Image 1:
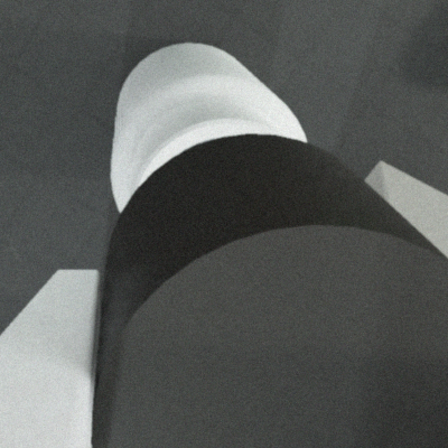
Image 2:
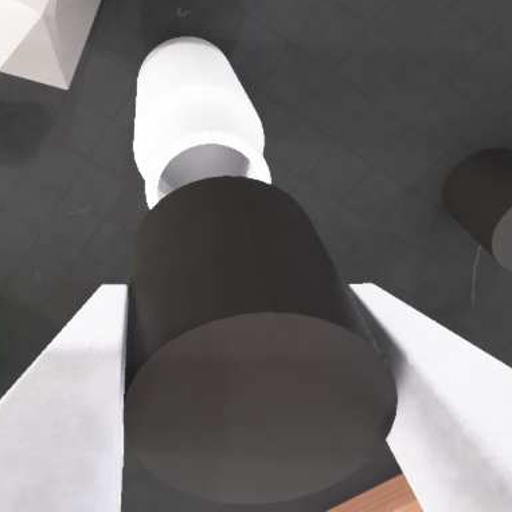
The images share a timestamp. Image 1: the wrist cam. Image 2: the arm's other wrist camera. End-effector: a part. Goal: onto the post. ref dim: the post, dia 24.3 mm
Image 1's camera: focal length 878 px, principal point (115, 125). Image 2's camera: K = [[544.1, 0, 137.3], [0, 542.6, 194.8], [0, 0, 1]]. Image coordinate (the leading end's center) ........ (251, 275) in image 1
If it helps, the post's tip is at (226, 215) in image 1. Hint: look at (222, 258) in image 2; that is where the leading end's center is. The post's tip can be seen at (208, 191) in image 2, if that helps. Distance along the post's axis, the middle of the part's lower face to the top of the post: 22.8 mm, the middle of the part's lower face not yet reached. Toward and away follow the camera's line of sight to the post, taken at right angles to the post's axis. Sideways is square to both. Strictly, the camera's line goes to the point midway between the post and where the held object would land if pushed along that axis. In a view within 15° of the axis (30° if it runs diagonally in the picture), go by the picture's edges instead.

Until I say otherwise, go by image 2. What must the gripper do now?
It's lined up and straight, so guide it straight on.
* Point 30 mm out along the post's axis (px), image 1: (261, 306)
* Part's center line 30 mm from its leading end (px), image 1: (311, 434)
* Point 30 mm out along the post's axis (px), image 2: (228, 284)
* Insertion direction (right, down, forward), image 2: [0.02, -0.46, 0.89]
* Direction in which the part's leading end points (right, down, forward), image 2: [0.02, -0.46, 0.89]
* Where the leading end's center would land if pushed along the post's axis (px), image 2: (208, 192)
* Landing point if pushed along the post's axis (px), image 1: (226, 212)
